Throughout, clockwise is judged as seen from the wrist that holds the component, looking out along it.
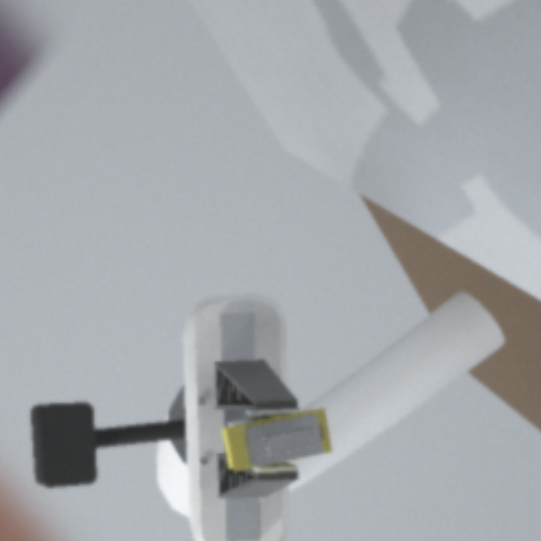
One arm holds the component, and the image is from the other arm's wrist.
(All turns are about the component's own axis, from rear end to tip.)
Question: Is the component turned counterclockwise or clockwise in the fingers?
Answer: clockwise
